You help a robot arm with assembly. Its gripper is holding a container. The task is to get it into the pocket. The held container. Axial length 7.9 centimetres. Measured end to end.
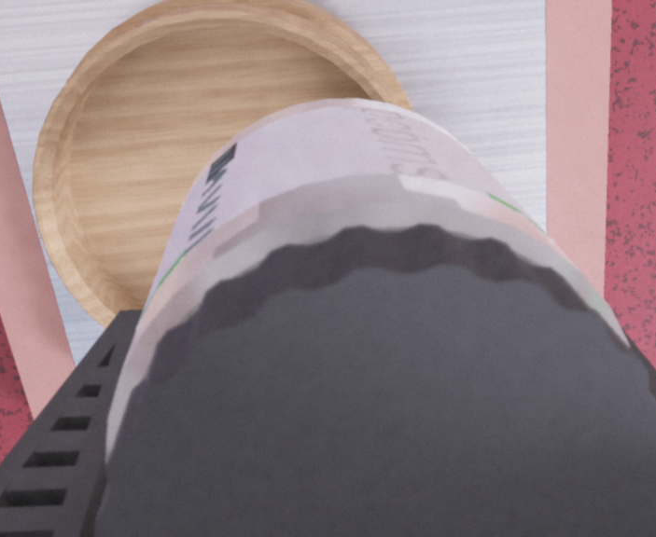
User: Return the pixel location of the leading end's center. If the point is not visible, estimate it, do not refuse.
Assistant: (344, 262)
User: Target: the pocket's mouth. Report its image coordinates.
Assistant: (234, 211)
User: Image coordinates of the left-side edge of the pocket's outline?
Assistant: (48, 185)
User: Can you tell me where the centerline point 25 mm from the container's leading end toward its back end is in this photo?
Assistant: (356, 317)
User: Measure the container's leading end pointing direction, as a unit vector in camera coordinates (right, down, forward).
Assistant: [-0.16, -0.37, 0.92]
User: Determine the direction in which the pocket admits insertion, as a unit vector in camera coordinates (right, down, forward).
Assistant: [-0.09, -0.40, 0.91]
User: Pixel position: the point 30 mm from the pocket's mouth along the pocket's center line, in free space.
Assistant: (215, 270)
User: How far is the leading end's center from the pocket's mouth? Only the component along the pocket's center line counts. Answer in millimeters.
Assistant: 16 mm
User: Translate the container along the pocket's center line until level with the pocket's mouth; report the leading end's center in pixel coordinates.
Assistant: (343, 232)
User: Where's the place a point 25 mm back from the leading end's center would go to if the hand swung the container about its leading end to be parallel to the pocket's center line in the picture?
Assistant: (346, 322)
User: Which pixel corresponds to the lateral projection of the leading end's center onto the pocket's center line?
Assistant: (225, 240)
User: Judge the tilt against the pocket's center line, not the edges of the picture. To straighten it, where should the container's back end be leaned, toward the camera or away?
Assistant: It should be leaned away from the camera.
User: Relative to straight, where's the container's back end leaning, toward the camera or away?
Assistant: It's leaning toward the camera.
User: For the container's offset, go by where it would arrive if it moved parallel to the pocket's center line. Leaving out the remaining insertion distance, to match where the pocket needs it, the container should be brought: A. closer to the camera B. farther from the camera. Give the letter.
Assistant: A
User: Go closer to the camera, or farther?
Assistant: Closer.
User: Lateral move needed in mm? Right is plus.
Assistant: -23 mm
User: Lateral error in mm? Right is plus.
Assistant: 23 mm
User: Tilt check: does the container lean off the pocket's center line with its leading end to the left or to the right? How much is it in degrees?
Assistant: 3.3 deg left
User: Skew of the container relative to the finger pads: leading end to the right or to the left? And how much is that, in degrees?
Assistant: 5.2 deg left
